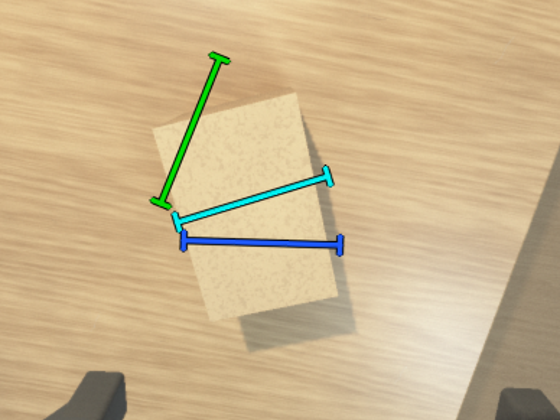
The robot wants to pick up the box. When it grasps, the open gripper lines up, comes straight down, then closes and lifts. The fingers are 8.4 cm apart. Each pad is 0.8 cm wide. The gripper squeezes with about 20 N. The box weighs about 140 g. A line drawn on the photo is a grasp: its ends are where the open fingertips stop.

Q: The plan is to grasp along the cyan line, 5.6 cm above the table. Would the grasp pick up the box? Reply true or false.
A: true
